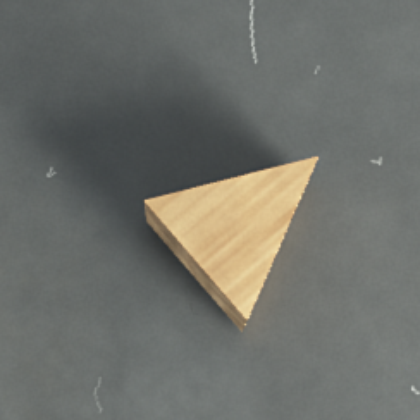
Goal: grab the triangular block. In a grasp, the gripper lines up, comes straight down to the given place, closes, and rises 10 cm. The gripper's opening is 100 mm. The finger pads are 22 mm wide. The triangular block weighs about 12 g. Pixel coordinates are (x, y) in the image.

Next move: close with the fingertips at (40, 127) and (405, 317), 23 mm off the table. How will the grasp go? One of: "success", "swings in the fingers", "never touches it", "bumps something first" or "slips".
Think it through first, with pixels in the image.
Way in: clear.
The fingers overlap it by 4 mm from their tips.
Width at the pads: 34 mm
Once gripped, the pads press on it head-on.
Weight: about 12 g
Center of mass: (234, 234), 3 mm horizontally from the middle of where it's gripped
The pads can hold that.
Answer: success
